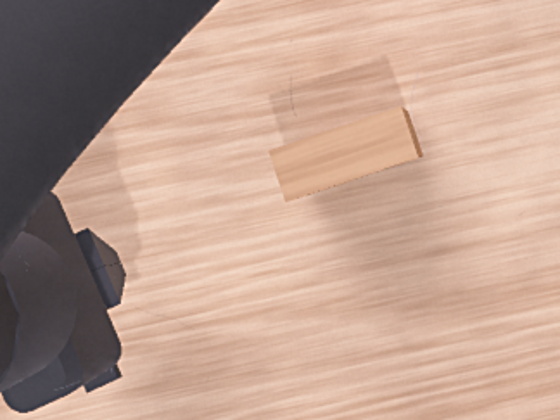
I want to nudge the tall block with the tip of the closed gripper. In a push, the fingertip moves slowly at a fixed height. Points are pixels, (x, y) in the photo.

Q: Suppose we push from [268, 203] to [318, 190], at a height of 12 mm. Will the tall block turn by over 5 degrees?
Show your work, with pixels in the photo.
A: In the photo, it goes mostly right.
The center of mass is at [351, 153]. Projected to the push's height, it's at [357, 153].
The push's line passes below the center of mass.
Pushing right, below the center of mass, turns it counterclockwise.
Answer: Yes.
